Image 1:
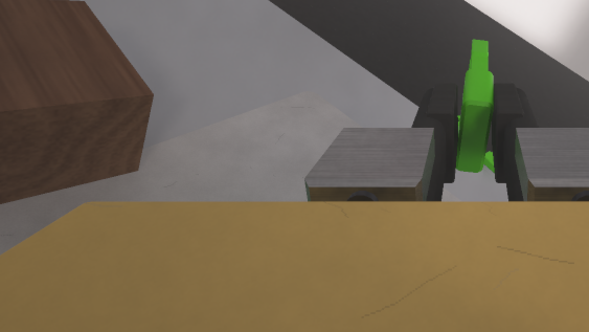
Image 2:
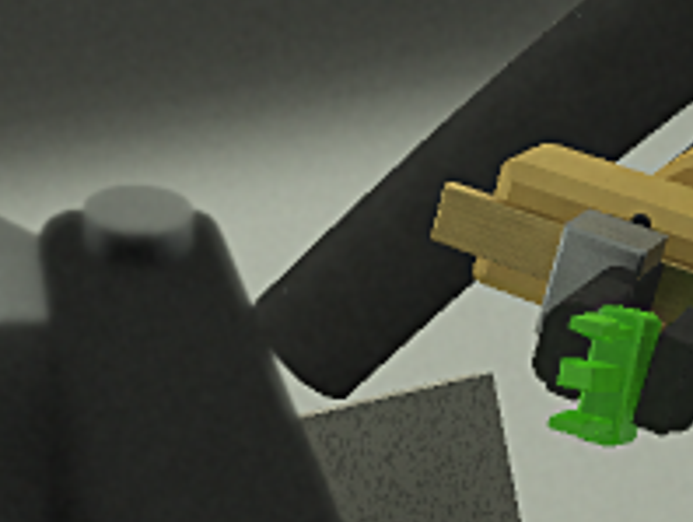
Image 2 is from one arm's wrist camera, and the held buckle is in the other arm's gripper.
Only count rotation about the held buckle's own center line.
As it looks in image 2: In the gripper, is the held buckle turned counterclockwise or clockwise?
Counterclockwise
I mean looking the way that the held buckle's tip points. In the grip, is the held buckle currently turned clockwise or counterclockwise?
Clockwise
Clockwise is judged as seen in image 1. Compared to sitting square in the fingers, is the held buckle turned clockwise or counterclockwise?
Clockwise
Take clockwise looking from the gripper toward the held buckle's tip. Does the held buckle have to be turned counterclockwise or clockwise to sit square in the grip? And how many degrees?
Counterclockwise, 7°
